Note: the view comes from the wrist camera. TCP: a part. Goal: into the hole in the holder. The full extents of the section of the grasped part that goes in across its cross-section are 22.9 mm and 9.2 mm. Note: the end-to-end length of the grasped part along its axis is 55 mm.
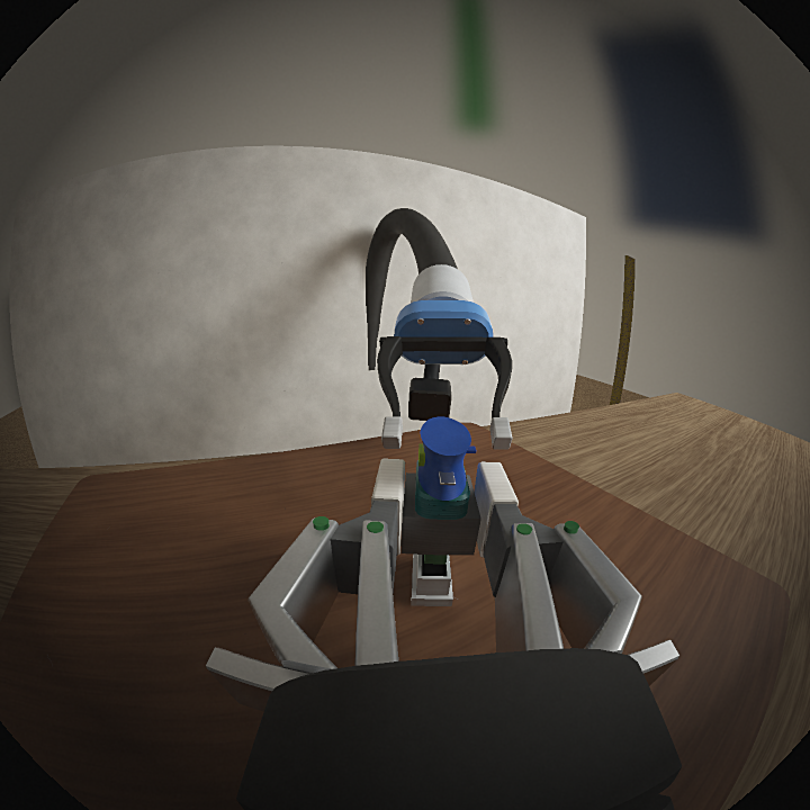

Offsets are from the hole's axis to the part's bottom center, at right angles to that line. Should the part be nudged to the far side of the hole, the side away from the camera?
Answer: No

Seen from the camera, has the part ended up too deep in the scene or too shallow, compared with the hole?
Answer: Too deep
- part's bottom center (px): (434, 547)
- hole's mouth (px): (433, 556)
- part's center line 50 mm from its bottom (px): (444, 446)
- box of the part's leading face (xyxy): [424, 531, 445, 564]
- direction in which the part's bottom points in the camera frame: [-0.04, 0.96, 0.29]
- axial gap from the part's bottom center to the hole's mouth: 4.1 mm
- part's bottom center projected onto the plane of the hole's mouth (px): (433, 553)
